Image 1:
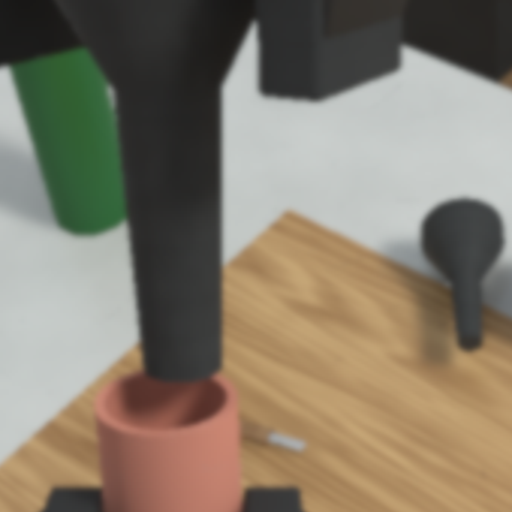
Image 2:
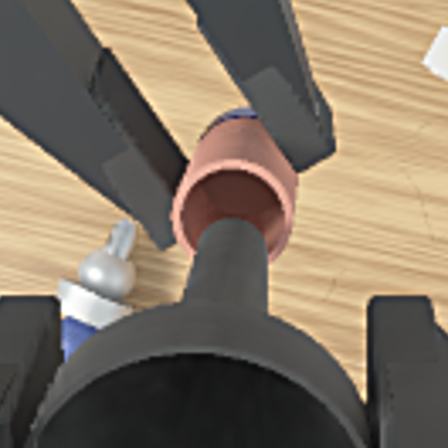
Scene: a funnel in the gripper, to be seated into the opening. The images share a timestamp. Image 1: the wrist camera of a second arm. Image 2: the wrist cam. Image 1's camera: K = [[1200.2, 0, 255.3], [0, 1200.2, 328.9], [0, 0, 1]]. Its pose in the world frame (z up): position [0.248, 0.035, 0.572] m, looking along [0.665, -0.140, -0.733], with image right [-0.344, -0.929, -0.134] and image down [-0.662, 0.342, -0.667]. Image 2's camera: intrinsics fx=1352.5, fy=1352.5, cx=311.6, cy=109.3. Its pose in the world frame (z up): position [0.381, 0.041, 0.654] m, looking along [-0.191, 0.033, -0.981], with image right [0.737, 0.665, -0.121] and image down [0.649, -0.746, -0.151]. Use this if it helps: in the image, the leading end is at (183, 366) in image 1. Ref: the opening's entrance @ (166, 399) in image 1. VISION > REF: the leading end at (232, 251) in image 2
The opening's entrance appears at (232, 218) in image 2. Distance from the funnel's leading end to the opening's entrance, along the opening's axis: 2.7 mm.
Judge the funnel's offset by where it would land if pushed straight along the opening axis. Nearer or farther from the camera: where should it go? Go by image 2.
nearer

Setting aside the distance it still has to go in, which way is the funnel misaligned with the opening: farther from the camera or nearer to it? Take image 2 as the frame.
Farther

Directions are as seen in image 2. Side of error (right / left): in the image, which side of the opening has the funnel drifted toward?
Right

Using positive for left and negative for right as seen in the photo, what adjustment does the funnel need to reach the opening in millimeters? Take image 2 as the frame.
+1.1 mm

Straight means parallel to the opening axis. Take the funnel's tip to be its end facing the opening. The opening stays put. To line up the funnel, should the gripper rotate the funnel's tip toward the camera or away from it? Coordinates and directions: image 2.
Rotate the tip 2.3° away from the camera.

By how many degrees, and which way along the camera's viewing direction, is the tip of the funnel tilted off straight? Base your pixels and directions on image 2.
2.3° toward the camera

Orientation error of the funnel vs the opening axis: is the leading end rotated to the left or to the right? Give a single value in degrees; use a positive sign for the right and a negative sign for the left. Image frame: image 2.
-2.3

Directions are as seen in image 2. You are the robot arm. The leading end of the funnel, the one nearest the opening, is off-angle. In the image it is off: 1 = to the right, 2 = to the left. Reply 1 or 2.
2

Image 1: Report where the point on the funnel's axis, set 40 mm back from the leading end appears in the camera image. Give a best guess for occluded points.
(165, 43)

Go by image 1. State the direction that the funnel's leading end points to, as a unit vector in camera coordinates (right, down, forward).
[0.03, 0.92, 0.38]

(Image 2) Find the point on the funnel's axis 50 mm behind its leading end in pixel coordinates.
(208, 426)

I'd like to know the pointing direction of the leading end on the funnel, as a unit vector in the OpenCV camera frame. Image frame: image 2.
[0.00, -0.28, 0.96]

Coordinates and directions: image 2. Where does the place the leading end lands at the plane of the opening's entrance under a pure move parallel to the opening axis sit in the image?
(233, 245)

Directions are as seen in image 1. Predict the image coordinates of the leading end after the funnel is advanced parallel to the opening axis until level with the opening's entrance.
(184, 384)

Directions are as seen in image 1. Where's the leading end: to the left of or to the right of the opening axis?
right

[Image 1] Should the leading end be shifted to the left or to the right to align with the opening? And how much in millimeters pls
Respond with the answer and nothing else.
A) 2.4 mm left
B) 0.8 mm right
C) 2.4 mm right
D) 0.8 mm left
A
